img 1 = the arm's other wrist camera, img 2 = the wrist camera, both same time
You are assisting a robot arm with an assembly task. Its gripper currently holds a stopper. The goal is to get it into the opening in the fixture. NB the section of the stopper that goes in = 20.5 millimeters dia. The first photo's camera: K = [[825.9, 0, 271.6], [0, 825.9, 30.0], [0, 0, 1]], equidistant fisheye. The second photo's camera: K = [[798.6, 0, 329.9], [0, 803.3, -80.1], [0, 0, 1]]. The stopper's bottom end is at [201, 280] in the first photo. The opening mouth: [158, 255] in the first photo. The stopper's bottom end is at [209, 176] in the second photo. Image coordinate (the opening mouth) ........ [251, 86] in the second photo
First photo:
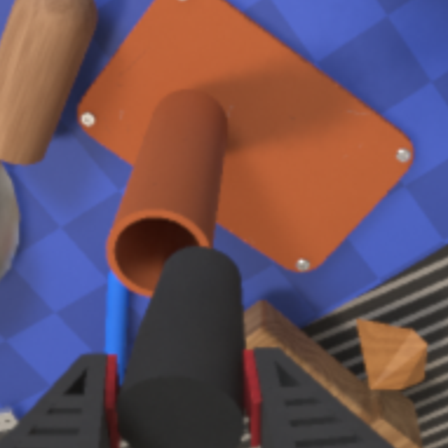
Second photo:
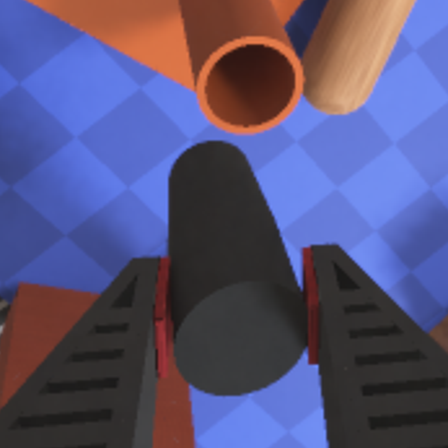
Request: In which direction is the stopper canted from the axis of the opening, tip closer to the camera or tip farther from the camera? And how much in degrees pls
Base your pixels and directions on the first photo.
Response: 0°
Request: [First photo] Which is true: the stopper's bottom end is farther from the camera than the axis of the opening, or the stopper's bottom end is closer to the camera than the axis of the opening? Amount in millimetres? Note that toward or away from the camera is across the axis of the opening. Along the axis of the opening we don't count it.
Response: Closer, 9.9 mm
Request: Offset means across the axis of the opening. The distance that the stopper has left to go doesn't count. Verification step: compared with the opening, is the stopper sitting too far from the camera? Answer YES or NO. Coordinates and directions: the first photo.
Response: NO
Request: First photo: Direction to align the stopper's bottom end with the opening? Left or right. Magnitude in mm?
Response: Left, 10.4 mm
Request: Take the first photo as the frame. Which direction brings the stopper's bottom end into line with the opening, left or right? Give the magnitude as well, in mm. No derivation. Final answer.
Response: Left, 10.4 mm
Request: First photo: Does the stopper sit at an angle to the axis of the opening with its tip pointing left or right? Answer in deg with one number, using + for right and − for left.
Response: 1
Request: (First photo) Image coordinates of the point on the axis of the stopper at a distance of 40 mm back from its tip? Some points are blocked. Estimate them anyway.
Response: [181, 407]
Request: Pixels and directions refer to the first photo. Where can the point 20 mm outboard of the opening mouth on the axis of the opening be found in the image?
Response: [147, 303]
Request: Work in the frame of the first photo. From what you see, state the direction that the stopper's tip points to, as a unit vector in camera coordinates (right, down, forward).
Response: [0.01, -0.28, 0.96]
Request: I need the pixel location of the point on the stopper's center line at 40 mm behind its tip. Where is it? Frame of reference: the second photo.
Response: [239, 320]
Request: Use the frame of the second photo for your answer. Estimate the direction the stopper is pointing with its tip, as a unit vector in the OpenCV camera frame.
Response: [-0.26, -0.28, 0.92]
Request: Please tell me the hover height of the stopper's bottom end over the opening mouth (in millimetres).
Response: 21.6 mm
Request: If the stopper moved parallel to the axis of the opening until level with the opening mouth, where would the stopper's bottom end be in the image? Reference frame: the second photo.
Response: [199, 121]
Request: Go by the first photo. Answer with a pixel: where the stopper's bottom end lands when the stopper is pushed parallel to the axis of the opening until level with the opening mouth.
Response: [208, 229]
